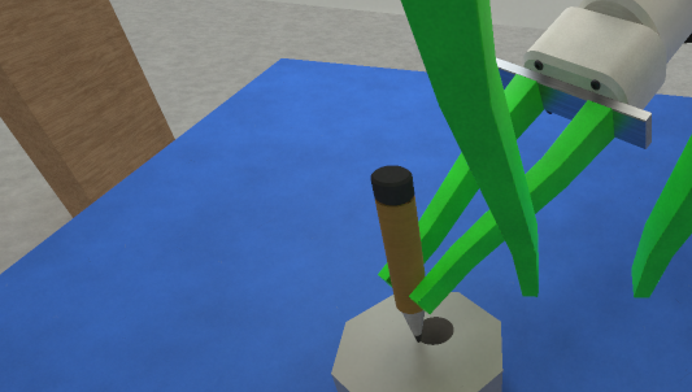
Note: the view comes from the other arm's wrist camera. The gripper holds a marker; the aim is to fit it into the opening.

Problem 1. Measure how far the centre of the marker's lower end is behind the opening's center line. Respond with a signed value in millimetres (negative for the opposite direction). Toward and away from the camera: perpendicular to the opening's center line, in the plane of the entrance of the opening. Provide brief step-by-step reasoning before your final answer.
Leading end at (418, 341), opening at (434, 330)
Gap along the axis ≈ 0.2 mm
Pushed straight in, it lands at (418, 341)
Its miss has a component of 9.2 px toward the viewer
Scale that way ≈ 1.45 px/mm
Offset = 9.2 / 1.45 = 6.3 mm
=> -6.3
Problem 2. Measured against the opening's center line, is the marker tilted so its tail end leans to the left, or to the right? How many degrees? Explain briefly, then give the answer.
Leading end at (418, 341)
50 mm back along its center line: (406, 265)
If it were straight, that would be at (408, 264)
The difference has a component of 1.9 px to the left
At about 2.42 px/mm, that's 1.9 / 2.42 = 0.8 mm
Its tail end leans asin(0.8 / 50) = 1° that way, so its leading end points to the right
=> left, 1 degree
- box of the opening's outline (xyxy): [415, 316, 453, 344]
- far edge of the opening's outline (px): (432, 317)
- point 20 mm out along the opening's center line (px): (431, 302)
